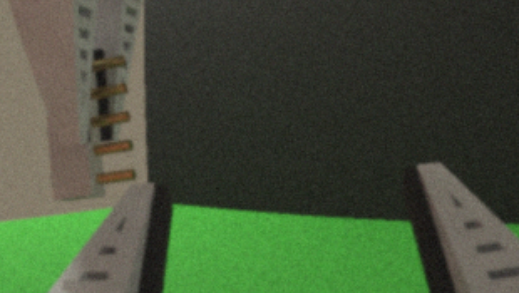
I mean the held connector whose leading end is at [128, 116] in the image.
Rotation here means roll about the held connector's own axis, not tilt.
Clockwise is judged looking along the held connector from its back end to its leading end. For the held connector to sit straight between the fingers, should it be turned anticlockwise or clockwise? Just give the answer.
clockwise
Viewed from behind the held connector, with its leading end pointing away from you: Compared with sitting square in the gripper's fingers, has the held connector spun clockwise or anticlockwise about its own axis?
anticlockwise
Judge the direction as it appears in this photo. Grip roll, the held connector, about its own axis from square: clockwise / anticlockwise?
clockwise
